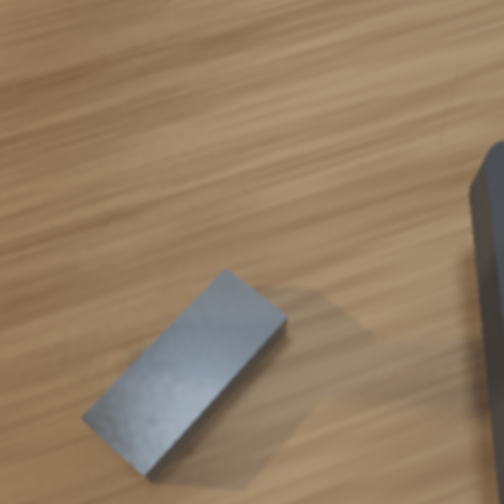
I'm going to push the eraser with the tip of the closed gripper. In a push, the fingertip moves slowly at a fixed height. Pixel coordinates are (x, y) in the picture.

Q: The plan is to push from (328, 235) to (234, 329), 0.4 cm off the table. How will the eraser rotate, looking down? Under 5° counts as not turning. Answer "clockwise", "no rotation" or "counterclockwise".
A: no rotation
